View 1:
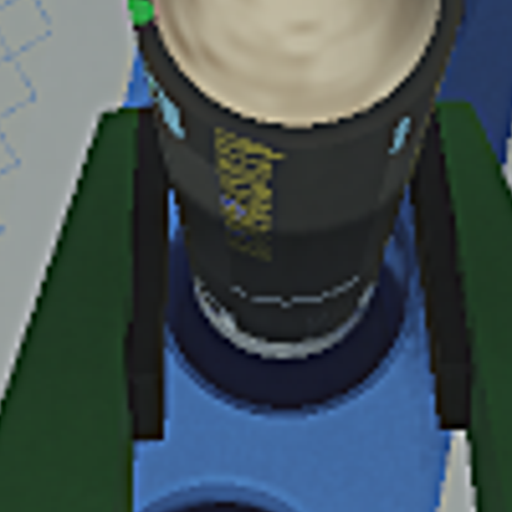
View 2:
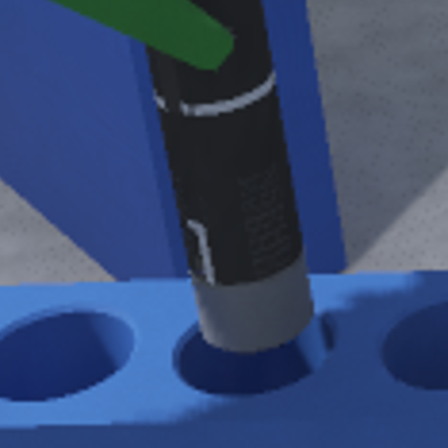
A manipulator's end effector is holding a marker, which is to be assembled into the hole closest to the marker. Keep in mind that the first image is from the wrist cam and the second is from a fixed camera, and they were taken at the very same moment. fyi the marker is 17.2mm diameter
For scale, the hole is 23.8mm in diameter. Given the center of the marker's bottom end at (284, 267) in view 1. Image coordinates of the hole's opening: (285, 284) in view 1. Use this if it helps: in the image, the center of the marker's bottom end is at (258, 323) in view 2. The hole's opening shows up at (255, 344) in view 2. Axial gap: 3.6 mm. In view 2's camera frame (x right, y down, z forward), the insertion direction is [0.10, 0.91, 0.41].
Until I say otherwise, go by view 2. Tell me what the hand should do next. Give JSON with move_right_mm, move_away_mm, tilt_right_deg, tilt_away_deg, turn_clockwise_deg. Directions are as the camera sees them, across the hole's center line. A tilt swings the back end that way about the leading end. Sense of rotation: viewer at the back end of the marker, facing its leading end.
{"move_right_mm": -1.1, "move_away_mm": 0.0, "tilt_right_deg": 0, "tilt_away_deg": 0, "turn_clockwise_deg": 0}
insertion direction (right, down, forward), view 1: [-0.07, 0.17, 0.98]
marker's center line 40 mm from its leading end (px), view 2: (215, 87)
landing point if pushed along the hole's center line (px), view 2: (262, 343)
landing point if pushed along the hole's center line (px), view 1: (284, 272)
